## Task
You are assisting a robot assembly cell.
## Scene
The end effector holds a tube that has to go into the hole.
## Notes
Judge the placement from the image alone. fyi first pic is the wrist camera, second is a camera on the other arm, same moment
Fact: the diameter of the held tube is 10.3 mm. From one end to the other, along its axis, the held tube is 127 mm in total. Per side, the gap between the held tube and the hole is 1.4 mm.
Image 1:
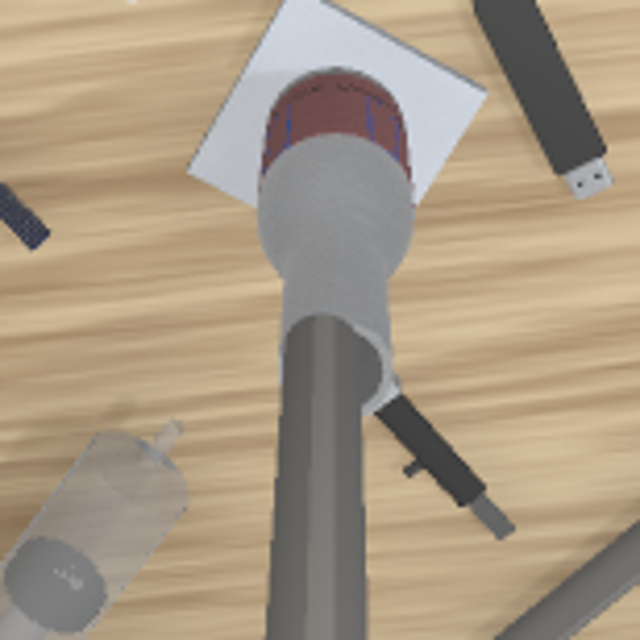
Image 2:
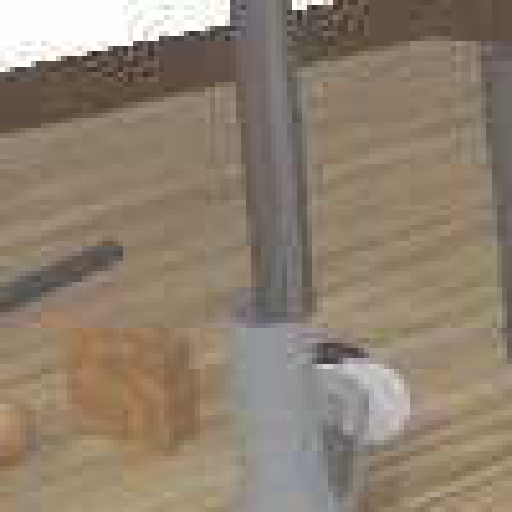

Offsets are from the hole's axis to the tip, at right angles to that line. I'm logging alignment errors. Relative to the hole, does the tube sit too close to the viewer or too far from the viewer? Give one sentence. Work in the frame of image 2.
It sits too close to the viewer.
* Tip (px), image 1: (322,347)
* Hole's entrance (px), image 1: (335,371)
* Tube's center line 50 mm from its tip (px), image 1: (318,564)
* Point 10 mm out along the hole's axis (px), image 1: (335,407)
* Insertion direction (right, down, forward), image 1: [0.00, -0.39, 0.92]
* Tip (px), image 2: (285,312)
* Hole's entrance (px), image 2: (266,310)
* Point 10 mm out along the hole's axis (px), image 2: (261,255)
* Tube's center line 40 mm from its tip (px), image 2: (266,80)
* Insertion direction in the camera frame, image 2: [0.10, 0.91, 0.41]
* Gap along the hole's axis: 0.2 mm
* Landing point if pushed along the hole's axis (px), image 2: (285,313)
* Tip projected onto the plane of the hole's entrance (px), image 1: (322,347)
